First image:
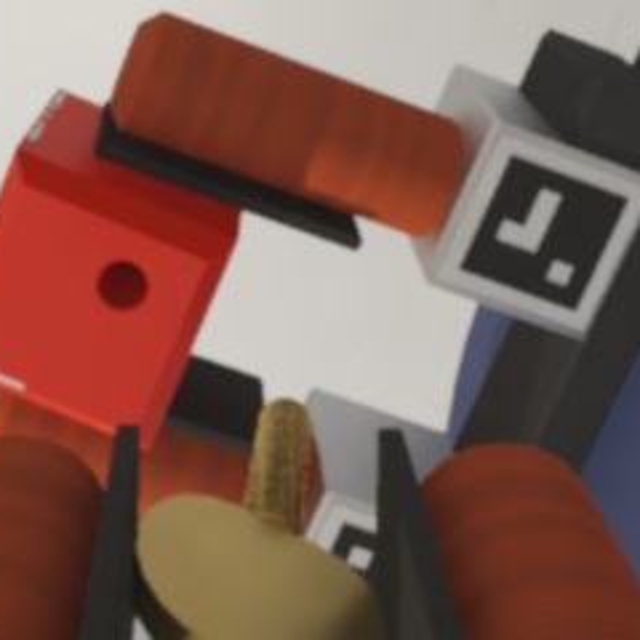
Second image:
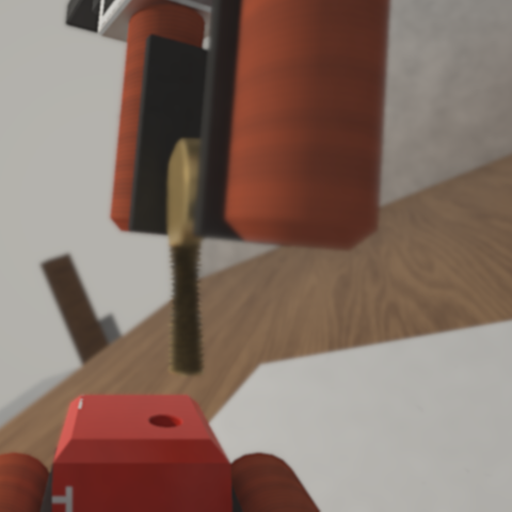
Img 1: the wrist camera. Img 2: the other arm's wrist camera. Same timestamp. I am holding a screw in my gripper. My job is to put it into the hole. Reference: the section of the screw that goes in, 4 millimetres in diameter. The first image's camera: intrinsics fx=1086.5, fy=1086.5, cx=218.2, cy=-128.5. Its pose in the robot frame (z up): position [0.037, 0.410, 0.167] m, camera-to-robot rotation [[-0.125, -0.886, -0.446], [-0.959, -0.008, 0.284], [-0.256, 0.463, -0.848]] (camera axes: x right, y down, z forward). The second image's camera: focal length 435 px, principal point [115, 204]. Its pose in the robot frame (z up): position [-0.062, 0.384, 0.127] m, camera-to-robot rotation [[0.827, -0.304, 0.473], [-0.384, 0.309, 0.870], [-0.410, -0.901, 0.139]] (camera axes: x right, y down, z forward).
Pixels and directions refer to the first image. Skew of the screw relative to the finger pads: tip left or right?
Right
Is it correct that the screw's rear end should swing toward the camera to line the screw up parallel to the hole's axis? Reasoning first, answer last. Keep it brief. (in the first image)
Tip at [285, 420]
20 mm back along its center line: [259, 610]
If it were straight, that would be at [280, 627]
The difference has a component of 10.5 px toward the camera
At about 15.43 px/mm, that's 10.5 / 15.43 = 0.7 mm
Its rear end leans asin(0.7 / 20) = 2° that way, so its tip points away from the camera
Answer: No
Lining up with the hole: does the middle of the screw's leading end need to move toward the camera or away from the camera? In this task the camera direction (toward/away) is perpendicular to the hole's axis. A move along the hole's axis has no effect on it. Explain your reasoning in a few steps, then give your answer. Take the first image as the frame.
The first image: tip at [285, 420], hole at [123, 285]
The second image: tip at [186, 372], hole at [165, 420]
Let g be the gap along the axis, d the offset away from the first image's camera, and s the offset to the right in the first image
s ≈ 15.0 mm
In the first image it looks 5.3 mm out along the axis: 0.48 g + 0.87 d - 0.13 s = 5.3
In the second image it looks 4.8 mm out along the axis: 0.94 g - 0.11 d - 0.32 s = 4.8
Solving: g = 10.5 mm, d = 2.5 mm
Answer: Toward
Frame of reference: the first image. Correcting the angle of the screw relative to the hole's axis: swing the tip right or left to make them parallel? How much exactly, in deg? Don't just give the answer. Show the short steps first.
Tip at [285, 420]
20 mm back along its center line: [259, 610]
If it were straight, that would be at [280, 627]
The difference has a component of 24.2 px left
At about 17.06 px/mm, that's 24.2 / 17.06 = 1.4 mm
Its rear end leans asin(1.4 / 20) = 4° that way, so its tip points right
Answer: Left, 4°
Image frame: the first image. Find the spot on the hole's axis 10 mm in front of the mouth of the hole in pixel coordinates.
[102, 348]
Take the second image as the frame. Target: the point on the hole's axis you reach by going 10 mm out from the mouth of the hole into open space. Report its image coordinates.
[164, 347]
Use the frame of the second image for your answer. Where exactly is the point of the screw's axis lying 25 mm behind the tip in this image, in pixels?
[183, 152]
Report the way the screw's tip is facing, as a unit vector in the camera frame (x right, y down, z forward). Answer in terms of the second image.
[-0.02, 0.98, -0.19]
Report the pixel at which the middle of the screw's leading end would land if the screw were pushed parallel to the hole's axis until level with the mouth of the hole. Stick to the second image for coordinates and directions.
[188, 475]
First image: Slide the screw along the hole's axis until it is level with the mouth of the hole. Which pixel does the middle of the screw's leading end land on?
[287, 346]
